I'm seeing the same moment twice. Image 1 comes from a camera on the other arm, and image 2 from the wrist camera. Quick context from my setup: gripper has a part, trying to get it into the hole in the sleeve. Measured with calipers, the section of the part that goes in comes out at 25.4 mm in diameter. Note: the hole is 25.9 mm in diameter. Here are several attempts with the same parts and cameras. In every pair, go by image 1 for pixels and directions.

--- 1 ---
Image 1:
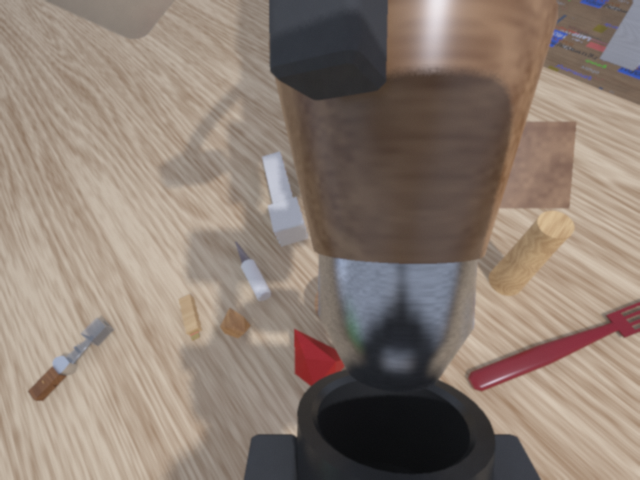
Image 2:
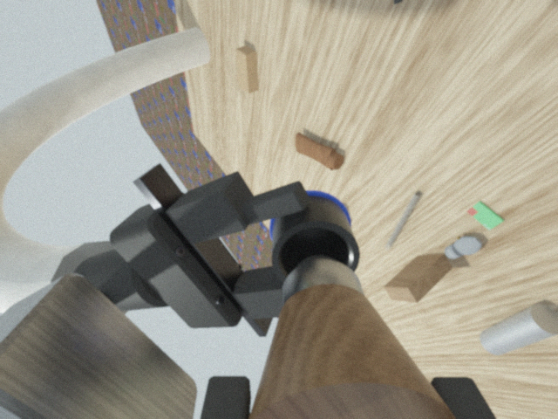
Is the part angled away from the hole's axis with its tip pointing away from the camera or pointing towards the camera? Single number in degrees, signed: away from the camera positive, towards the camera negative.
0
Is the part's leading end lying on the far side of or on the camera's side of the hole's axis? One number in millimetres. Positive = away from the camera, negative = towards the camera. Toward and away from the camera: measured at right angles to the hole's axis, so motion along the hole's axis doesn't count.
0.0
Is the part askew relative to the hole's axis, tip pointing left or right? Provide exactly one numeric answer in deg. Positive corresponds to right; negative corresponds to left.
0
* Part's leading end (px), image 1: (391, 366)
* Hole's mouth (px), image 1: (390, 411)
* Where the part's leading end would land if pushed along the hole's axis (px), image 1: (390, 411)
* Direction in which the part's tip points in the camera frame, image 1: [0.00, 0.99, 0.11]

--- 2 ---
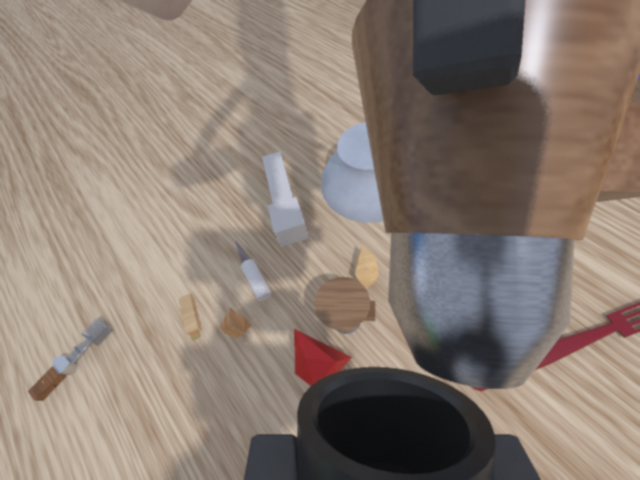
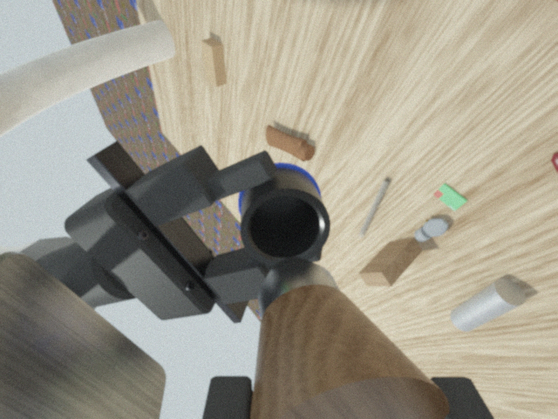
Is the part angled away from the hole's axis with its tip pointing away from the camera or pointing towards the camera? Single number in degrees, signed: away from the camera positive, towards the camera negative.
-6
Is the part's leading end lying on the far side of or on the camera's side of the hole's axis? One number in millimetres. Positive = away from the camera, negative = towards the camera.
-1.3
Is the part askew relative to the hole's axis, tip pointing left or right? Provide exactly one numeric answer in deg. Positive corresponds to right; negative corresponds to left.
0
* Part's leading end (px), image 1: (467, 366)
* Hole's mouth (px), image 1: (390, 411)
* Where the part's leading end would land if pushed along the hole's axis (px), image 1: (463, 430)
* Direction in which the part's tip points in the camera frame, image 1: [-0.04, 1.00, 0.02]

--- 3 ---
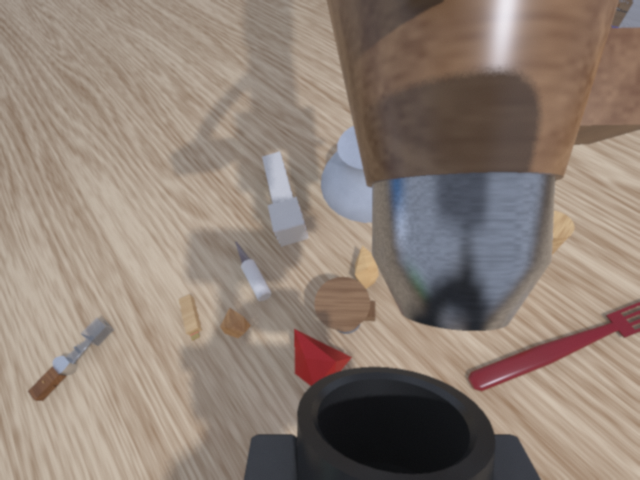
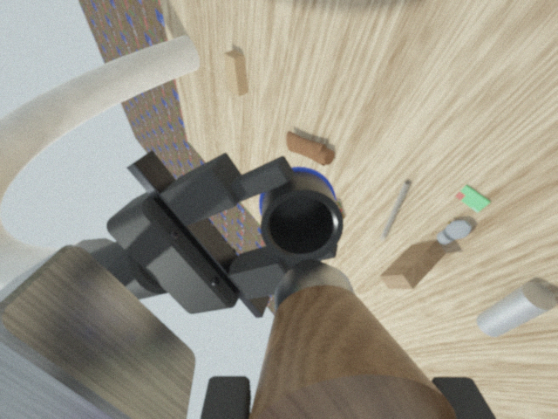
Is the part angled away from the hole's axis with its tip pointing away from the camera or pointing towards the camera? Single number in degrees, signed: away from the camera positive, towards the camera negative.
-2
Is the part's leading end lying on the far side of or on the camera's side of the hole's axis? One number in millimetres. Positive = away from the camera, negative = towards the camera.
-1.2
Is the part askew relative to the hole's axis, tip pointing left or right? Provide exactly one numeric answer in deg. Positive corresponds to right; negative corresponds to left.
1
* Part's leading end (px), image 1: (452, 314)
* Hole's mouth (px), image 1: (390, 411)
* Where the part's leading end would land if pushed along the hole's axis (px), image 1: (447, 426)
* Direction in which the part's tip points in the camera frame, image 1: [0.00, 1.00, 0.07]

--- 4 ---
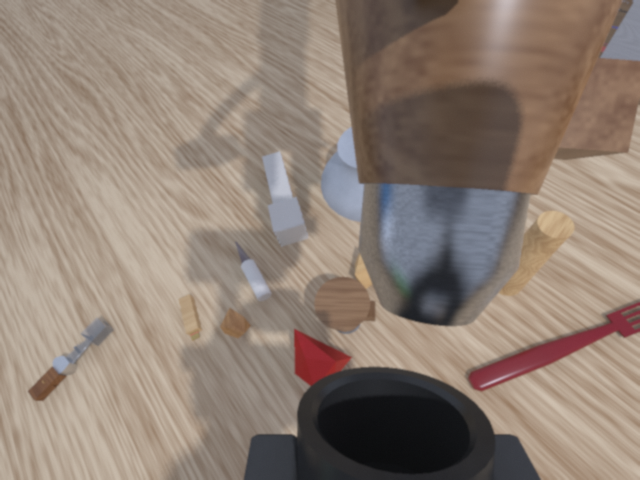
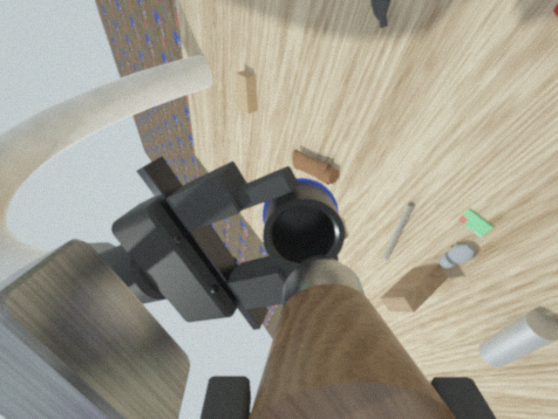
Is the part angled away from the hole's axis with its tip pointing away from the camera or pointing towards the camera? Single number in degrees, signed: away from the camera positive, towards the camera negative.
1
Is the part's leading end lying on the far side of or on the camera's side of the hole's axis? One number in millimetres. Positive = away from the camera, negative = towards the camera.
2.9
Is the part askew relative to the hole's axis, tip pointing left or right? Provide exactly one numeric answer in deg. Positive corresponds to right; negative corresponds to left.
-5
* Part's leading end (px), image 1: (426, 307)
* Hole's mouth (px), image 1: (390, 411)
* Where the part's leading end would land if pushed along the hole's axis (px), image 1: (422, 406)
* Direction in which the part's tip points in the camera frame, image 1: [-0.07, 0.99, 0.15]
